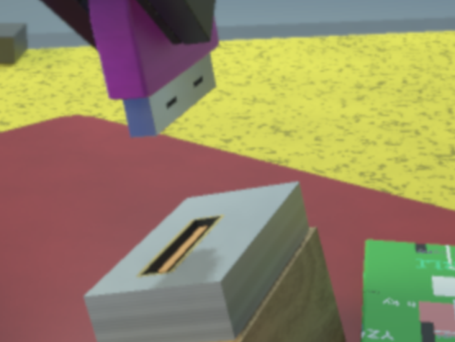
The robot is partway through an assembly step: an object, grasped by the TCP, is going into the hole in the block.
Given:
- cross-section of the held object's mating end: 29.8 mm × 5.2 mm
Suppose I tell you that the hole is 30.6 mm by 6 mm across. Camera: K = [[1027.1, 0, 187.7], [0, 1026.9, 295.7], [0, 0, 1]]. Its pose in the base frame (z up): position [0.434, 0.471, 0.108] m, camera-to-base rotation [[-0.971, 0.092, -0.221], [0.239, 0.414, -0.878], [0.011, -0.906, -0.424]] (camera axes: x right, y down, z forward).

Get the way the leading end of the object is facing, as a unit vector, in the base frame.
[-0.19, 0.05, -0.98]
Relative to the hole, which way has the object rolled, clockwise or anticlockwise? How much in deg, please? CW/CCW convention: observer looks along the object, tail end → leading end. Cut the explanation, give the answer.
Clockwise, 3°
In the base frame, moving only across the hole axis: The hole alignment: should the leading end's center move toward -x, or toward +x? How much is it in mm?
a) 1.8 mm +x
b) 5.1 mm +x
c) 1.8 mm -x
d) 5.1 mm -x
b
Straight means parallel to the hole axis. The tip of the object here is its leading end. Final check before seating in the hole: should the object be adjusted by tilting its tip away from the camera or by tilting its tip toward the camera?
It should be adjusted by tilting its tip 5° toward the camera.
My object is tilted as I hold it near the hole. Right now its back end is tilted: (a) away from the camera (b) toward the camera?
b
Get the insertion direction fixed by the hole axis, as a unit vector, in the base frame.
[-0.22, 0.15, -0.96]
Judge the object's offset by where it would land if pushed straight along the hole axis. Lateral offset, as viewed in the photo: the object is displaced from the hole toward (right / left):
Right
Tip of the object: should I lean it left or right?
Right.
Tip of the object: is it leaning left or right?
Left.
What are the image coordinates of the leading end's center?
(176, 111)
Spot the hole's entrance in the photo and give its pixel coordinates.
(182, 244)
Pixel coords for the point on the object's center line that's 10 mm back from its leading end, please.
(165, 58)
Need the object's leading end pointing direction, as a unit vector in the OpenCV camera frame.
[0.19, 0.89, 0.41]
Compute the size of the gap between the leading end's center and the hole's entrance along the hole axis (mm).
24.8 mm
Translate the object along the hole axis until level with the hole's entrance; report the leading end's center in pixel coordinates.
(207, 235)
